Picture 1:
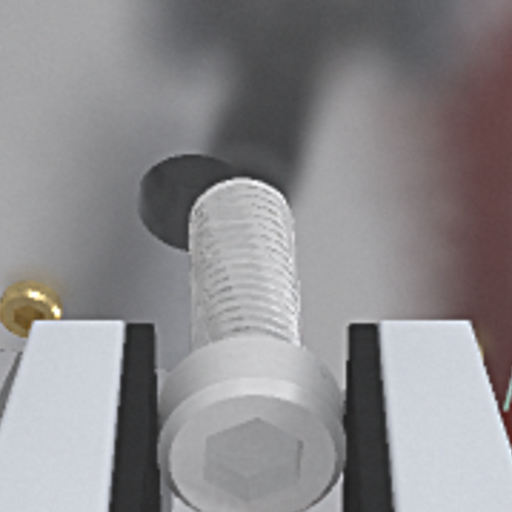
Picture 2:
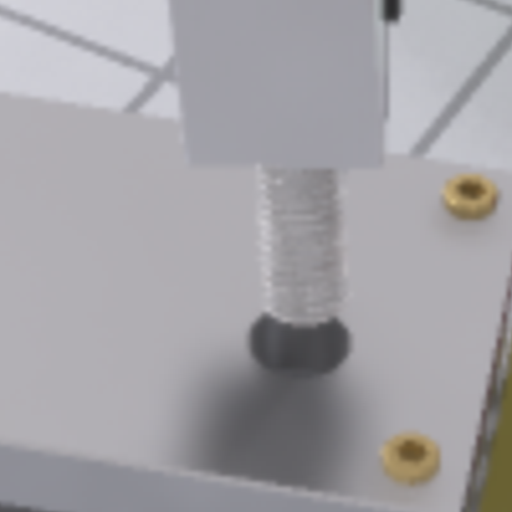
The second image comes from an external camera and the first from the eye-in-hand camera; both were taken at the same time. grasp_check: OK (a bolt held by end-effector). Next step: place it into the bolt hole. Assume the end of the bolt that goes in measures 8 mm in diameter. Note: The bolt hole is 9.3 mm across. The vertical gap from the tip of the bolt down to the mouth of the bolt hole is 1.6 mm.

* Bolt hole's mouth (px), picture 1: (196, 204)
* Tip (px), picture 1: (240, 220)
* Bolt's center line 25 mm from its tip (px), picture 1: (250, 426)
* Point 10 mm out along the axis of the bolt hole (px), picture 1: (182, 287)
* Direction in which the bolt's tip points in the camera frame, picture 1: [-0.03, -0.64, 0.77]
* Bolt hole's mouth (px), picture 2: (299, 341)
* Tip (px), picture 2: (305, 300)
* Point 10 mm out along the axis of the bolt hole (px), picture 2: (305, 259)
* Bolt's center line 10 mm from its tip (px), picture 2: (303, 209)
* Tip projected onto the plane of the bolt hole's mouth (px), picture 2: (304, 313)
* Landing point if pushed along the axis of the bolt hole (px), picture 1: (242, 207)

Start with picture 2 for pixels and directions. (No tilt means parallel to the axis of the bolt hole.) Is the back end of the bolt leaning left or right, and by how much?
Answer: Left, 4.3°

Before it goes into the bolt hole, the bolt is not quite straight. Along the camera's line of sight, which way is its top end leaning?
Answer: Away from the camera

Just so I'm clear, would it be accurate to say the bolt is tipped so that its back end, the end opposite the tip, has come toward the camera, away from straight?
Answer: No

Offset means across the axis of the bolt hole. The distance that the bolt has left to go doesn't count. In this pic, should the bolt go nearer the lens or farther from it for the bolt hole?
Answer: Nearer

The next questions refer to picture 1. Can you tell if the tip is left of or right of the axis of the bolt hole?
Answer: Right
